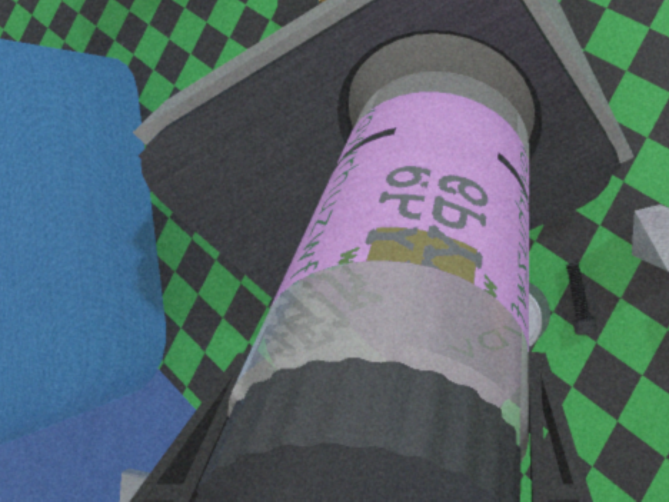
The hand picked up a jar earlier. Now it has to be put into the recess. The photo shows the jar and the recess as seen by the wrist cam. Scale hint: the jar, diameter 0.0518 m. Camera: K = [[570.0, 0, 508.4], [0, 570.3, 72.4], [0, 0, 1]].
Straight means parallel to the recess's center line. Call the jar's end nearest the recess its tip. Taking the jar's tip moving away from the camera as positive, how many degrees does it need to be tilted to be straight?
2°
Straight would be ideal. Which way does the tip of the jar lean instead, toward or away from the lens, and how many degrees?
Toward the lens, 2°
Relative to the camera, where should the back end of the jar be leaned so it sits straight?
Toward the camera
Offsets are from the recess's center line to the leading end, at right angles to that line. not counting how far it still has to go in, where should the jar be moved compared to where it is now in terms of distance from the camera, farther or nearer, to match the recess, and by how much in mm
nearer, 5.4 mm
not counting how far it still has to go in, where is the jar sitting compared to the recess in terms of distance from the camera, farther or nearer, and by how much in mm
farther, 5.4 mm
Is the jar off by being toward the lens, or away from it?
Away from the lens, 5.4 mm.
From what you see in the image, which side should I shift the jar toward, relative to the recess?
The left
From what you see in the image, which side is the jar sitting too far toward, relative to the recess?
The right
